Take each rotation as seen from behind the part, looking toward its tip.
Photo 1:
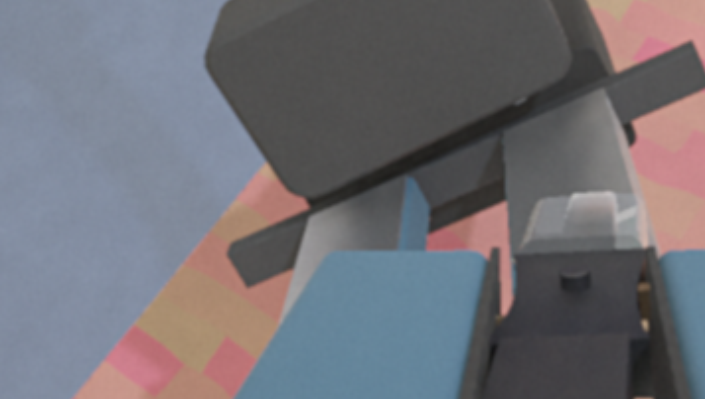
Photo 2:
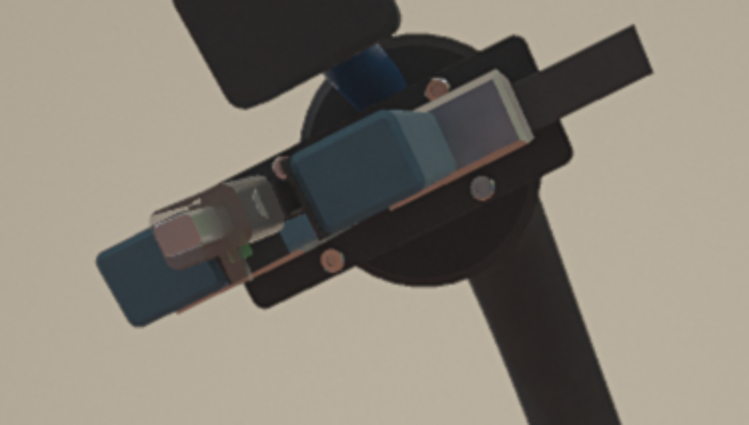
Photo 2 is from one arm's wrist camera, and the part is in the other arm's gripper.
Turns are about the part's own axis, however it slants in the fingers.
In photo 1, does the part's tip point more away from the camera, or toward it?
Away
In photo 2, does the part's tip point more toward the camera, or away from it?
Toward
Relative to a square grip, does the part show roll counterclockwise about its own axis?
Yes
